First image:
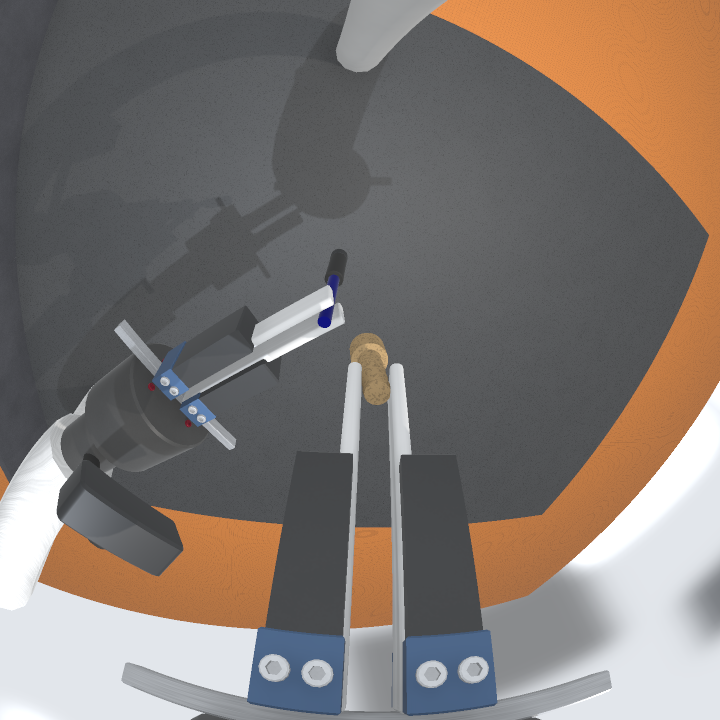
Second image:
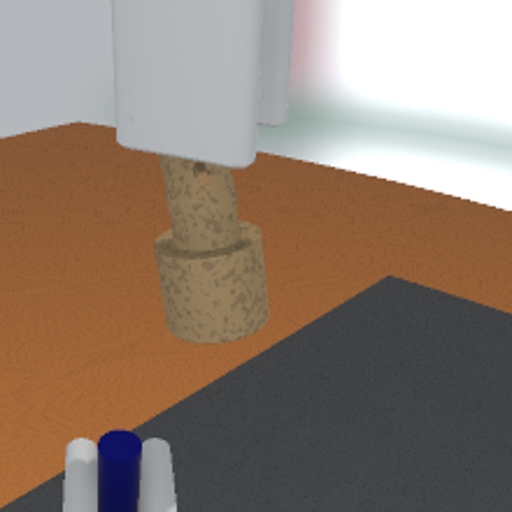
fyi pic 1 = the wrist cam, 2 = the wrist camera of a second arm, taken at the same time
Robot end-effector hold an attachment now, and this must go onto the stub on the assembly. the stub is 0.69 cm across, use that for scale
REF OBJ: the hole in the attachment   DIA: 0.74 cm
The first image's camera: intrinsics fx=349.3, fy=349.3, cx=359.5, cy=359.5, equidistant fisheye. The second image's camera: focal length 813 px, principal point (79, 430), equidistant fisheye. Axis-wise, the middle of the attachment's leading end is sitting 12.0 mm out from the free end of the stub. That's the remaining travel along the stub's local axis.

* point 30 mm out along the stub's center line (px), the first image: (316, 359)
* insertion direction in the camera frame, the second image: [0.02, 0.70, 0.71]
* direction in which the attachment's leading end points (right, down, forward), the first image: [-0.07, -0.40, 0.91]
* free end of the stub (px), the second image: (119, 445)
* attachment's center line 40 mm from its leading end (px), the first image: (376, 388)
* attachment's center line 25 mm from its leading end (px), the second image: (197, 169)
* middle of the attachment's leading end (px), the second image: (218, 319)

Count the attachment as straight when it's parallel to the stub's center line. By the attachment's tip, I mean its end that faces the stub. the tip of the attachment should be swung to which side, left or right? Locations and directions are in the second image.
left

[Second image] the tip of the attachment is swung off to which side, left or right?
right
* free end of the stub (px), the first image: (324, 322)
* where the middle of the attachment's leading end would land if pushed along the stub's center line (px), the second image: (211, 376)

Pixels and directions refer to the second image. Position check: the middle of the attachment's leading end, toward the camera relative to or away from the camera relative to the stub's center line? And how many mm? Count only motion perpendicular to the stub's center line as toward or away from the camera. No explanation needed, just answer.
away, 17.8 mm

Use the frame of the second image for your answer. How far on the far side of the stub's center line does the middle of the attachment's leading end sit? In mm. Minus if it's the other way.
17.8
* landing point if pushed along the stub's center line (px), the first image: (367, 334)
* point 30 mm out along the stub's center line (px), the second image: (123, 284)

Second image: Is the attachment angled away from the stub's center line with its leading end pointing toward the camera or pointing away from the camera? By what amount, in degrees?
toward, 11 deg

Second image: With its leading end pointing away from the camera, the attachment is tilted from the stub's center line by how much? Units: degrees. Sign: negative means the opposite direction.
-11
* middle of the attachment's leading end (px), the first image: (366, 348)
